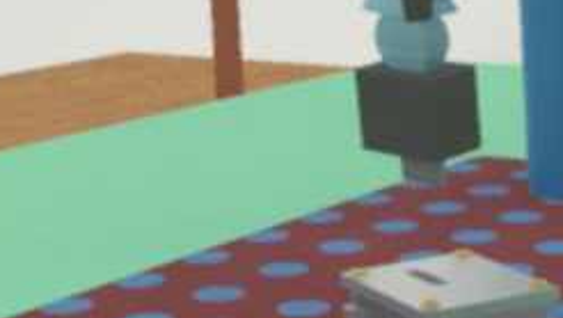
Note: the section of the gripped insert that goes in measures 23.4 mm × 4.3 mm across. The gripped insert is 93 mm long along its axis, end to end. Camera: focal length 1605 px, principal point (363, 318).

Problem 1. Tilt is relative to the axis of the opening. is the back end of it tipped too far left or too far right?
left
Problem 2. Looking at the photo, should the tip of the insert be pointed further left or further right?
It should be pointed further left.
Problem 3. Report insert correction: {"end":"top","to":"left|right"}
{"end":"top","to":"right"}
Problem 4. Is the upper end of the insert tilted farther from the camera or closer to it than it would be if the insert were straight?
closer
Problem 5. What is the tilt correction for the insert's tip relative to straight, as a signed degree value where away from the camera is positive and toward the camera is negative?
-5°
